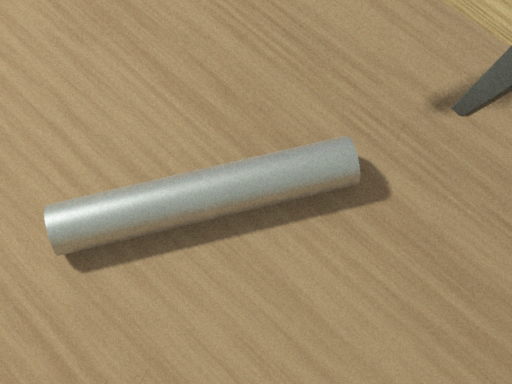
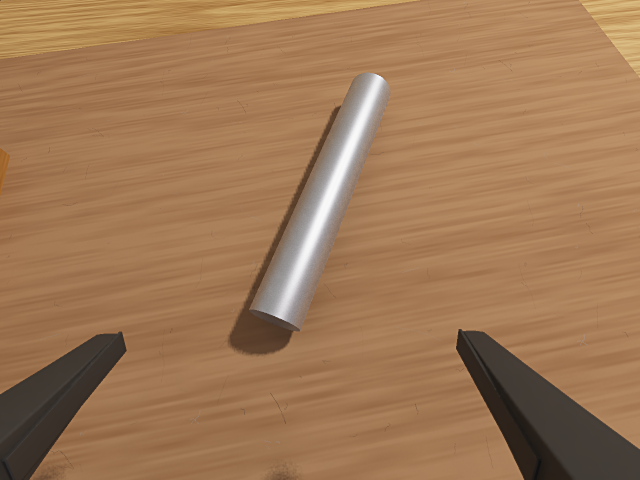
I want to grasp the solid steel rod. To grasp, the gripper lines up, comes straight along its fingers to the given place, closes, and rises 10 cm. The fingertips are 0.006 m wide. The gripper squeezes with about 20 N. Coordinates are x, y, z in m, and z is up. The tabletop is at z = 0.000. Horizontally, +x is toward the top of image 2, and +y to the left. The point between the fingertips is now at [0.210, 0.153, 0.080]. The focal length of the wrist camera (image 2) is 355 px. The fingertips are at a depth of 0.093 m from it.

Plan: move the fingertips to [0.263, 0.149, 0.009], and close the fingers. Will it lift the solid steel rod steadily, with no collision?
No.

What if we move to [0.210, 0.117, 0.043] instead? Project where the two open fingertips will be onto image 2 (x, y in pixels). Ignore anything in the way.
[278, 357] and [525, 356]

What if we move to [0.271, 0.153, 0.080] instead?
[166, 153] and [427, 149]
